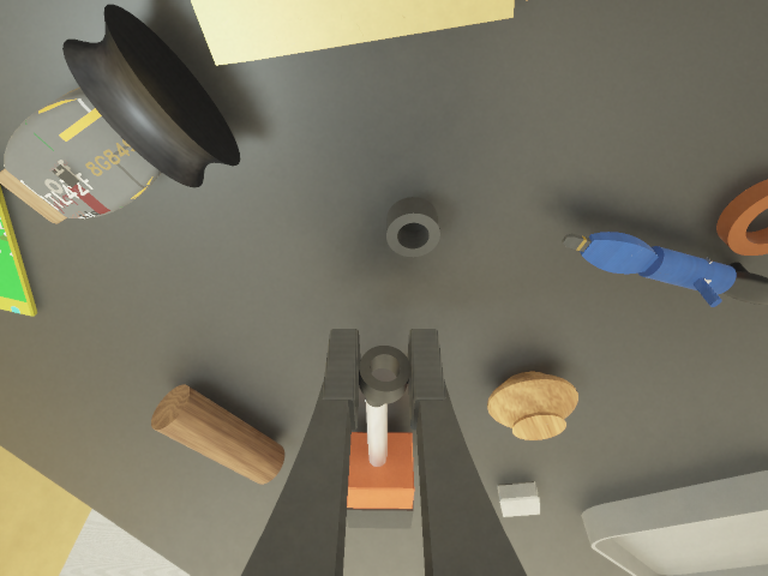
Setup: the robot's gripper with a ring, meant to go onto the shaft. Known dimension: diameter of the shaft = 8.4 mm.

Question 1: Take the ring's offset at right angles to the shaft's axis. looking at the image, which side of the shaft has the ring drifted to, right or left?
right
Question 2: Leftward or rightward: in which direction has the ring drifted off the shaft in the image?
Rightward
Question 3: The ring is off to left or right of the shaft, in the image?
Right
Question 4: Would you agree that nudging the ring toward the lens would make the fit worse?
Yes
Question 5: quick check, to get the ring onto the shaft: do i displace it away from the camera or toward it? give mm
away from the camera, 10 mm
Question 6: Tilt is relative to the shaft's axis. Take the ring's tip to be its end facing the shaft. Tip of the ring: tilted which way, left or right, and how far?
4° to the left
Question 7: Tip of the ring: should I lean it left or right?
Right.
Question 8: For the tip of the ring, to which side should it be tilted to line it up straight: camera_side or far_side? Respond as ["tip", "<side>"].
["tip", "camera_side"]
